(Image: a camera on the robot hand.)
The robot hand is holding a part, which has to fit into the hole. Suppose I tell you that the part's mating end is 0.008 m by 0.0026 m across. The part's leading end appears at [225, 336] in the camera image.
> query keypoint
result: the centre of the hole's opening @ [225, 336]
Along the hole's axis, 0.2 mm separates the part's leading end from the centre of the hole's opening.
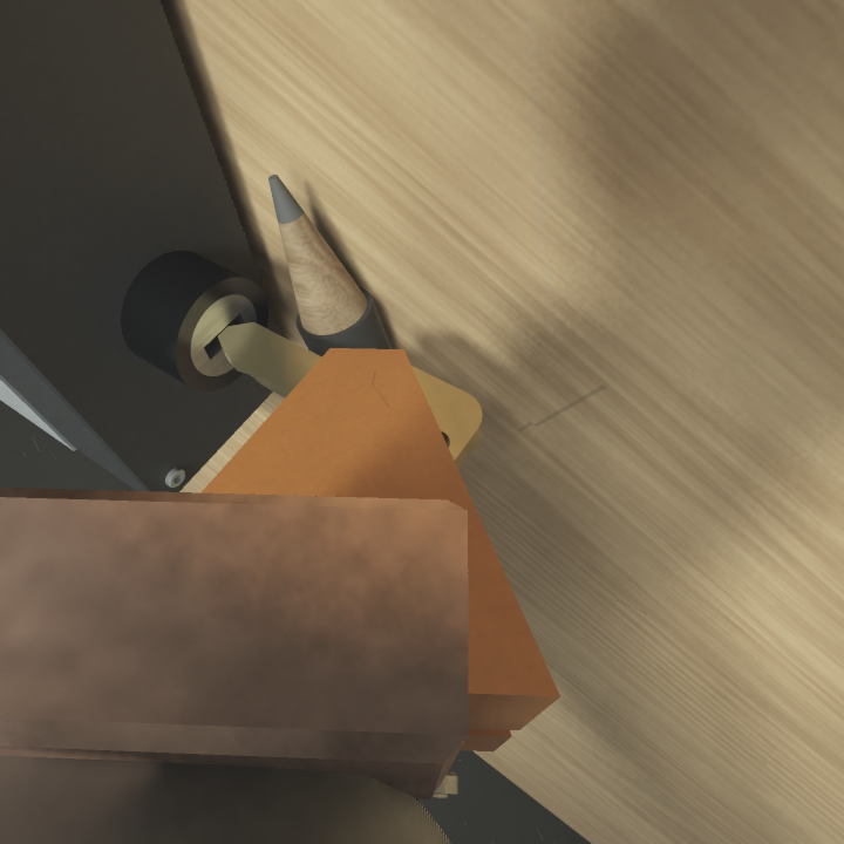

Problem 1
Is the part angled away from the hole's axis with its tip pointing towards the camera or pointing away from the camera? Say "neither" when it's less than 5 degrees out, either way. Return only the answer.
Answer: neither
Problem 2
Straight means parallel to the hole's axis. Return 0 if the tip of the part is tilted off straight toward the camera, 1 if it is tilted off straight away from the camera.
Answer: 1
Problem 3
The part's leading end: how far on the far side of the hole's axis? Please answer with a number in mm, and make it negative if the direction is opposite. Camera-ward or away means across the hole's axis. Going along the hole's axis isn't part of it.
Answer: -0.1
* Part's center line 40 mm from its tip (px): [434, 448]
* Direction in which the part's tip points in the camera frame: [-0.82, -0.43, 0.37]
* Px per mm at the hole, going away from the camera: 4.1
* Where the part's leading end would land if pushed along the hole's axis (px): [224, 336]
